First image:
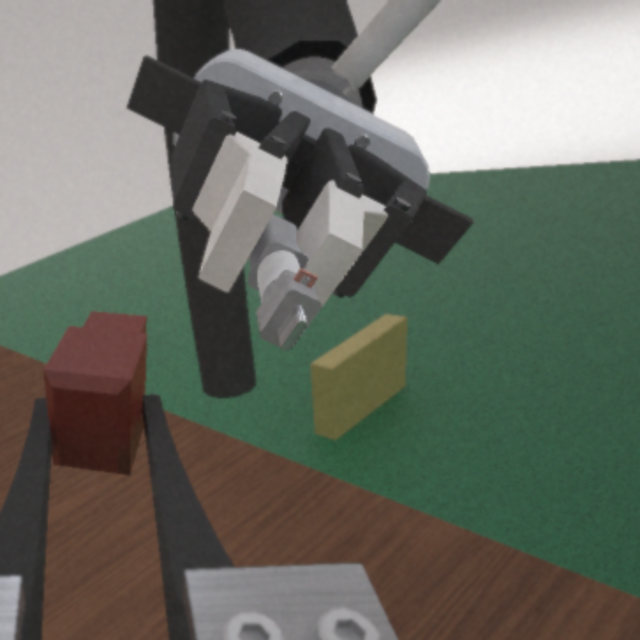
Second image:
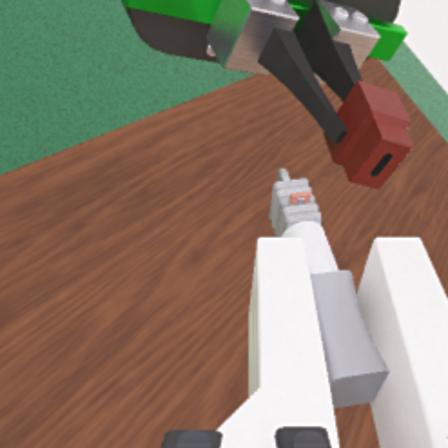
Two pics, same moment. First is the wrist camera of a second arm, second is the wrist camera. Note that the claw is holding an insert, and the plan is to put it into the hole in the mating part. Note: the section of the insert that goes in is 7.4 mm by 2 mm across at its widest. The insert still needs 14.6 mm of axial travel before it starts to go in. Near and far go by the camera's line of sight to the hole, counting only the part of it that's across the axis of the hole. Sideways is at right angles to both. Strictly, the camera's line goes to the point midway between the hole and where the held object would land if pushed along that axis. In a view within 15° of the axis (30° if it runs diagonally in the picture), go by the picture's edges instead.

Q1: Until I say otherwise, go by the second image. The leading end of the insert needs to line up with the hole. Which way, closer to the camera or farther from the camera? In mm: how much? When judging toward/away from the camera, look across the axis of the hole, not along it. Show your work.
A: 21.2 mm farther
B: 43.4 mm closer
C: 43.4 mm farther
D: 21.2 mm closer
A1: The second image: tip at (281, 180), hole at (381, 165)
The first image: tip at (294, 336), hole at (119, 350)
Let g be the gap along the axis, d the offset away from the second image's camera, and s the offset to the right in the second image
s ≈ -23.0 mm
In the second image it looks -6.2 mm out along the axis: 0.71 g + 0.7 d + 0.07 s = -6.2
In the first image it looks 15.2 mm out along the axis: 0.54 g - 0.76 d + 0.38 s = 15.2
Solving: g = 14.5 mm, d = -21.2 mm
So: A
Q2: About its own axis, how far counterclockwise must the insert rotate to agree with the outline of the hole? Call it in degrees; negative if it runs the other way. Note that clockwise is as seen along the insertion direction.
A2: -22
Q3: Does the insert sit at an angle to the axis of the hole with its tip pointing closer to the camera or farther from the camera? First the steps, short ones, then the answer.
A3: Tip at (281, 180)
50 mm back along its center line: (349, 374)
If it were straight, that would be at (330, 371)
The difference has a component of 9.0 px farther from the camera
At about 2.84 px/mm, that's 9.0 / 2.84 = 3.2 mm
Its back end leans asin(3.2 / 50) = 4° that way, so its tip points closer to the camera
So: closer
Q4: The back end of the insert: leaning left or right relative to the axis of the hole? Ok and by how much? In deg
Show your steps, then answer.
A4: Tip at (281, 180)
50 mm back along its center line: (349, 374)
If it were straight, that would be at (330, 371)
The difference has a component of 16.2 px right
At about 5.8 px/mm, that's 16.2 / 5.8 = 2.8 mm
Its back end leans asin(2.8 / 50) = 3° that way, so its tip points left
So: 3° right
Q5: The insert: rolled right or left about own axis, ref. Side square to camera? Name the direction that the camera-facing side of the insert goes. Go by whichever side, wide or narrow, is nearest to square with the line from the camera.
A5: right
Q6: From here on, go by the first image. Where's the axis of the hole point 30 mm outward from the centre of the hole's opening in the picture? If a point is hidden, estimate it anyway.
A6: (147, 282)
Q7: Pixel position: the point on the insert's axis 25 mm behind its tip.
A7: (280, 283)
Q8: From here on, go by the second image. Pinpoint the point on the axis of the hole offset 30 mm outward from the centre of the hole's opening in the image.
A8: (418, 251)
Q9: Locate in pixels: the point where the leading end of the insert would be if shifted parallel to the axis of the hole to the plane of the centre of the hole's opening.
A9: (270, 139)
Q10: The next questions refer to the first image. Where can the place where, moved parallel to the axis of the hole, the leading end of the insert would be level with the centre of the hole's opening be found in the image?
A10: (297, 377)
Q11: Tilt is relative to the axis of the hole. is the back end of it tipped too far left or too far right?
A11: left
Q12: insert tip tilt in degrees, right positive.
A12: 5
